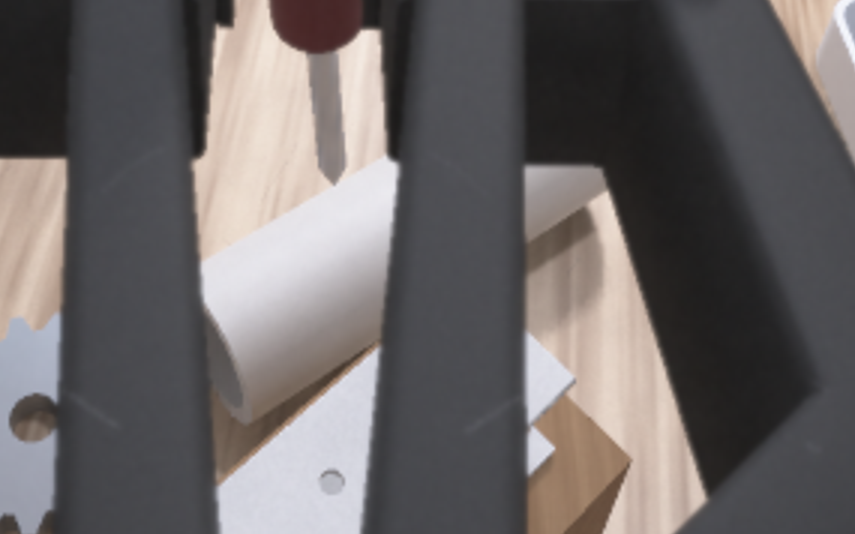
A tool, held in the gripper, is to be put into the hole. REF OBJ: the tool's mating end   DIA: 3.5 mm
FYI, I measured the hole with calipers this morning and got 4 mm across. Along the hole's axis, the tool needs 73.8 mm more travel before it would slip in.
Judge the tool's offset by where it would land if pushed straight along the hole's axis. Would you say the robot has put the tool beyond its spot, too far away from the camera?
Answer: Yes
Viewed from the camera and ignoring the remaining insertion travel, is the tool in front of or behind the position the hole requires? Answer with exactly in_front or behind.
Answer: behind
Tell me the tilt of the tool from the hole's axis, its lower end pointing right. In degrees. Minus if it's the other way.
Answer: 4
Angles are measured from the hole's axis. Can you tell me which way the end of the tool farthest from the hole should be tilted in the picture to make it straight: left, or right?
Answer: Right
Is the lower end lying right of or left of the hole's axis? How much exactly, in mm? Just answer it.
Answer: Left, 3.2 mm
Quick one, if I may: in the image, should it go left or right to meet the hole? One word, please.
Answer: right
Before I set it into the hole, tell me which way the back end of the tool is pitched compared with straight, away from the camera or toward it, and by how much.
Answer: Toward the camera by 7°
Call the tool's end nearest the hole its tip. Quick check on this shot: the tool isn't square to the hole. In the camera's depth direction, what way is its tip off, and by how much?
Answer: Away from the camera, 7°
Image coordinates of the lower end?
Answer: (334, 183)
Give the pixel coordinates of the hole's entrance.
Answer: (332, 482)
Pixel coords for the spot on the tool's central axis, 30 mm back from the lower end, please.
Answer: (322, 55)
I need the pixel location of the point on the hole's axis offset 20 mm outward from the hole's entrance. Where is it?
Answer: (337, 422)
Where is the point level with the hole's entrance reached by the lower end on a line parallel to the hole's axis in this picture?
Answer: (314, 453)
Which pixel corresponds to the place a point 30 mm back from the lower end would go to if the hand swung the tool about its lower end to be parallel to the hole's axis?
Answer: (345, 27)
